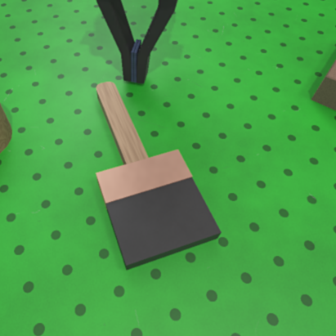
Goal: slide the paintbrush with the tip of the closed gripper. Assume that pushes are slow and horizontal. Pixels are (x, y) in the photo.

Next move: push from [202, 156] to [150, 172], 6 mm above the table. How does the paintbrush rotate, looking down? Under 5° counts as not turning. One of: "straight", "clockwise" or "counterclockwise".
straight

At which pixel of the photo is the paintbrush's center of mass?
[141, 175]

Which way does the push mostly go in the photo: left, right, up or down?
left
